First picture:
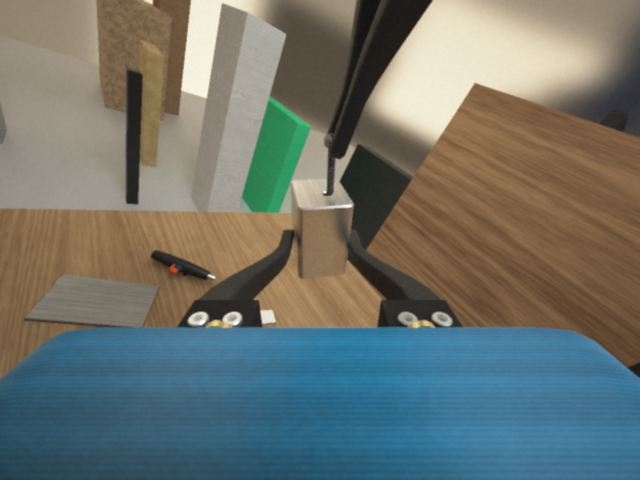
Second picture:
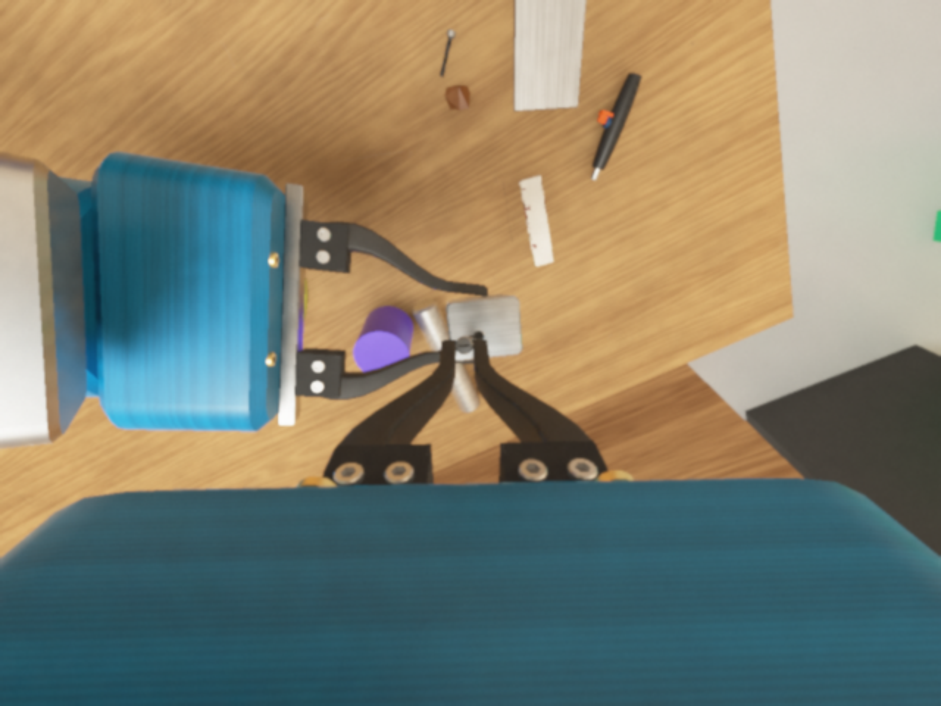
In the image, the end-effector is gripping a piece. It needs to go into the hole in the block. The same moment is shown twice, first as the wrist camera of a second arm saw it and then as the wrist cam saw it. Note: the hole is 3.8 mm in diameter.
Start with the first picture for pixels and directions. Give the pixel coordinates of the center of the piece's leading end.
x=330, y=193
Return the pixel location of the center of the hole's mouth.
x=327, y=193
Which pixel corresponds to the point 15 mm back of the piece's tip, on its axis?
x=331, y=158
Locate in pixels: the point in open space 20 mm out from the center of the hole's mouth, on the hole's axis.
x=329, y=144
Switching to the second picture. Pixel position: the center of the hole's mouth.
x=479, y=336
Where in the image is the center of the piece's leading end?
x=471, y=338
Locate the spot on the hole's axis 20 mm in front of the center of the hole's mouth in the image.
x=483, y=343
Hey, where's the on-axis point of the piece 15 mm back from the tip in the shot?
x=466, y=343
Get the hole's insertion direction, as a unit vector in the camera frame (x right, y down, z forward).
[-0.06, -0.17, 0.98]
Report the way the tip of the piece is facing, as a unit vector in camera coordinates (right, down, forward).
[0.10, -0.13, 0.99]
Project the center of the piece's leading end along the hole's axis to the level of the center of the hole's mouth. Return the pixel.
x=470, y=338
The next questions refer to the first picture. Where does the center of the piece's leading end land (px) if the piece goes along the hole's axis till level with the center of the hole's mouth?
x=329, y=197
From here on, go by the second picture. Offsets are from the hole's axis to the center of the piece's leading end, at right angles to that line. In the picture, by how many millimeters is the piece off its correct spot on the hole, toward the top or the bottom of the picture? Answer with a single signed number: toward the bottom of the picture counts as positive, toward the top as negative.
+0.8 mm
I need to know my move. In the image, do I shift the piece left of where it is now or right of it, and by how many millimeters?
Right of it, 3.2 mm
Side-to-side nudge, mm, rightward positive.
3.2 mm
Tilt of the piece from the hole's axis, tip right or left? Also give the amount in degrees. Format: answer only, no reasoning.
right, 9 deg
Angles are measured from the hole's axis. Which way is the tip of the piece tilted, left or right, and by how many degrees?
Right, 9 degrees
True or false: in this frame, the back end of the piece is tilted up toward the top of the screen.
True
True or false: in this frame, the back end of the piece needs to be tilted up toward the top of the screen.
False
